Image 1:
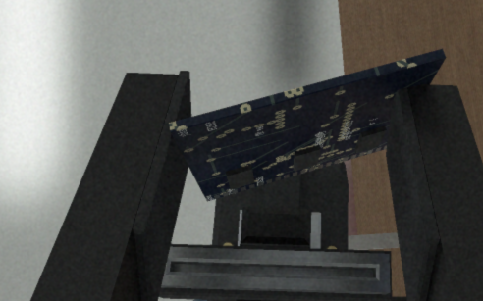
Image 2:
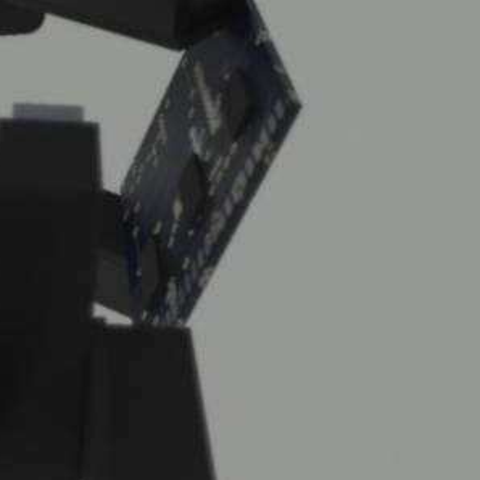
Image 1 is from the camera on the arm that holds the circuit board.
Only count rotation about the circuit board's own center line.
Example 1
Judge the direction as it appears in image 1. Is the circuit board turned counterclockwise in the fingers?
Yes
